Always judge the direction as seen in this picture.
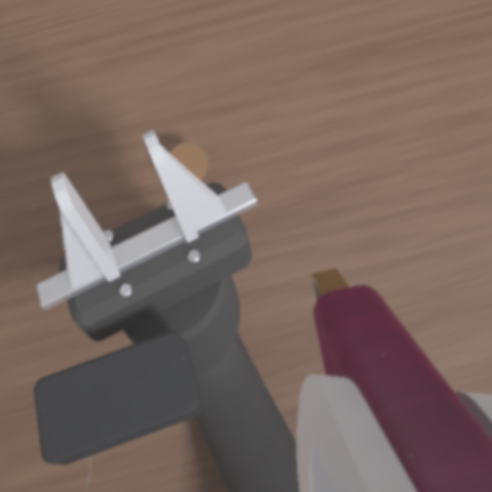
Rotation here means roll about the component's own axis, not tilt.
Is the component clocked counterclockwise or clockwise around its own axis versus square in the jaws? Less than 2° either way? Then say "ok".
Counterclockwise

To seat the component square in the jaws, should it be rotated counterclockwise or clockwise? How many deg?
Clockwise, 18°

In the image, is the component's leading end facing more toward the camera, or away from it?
Away
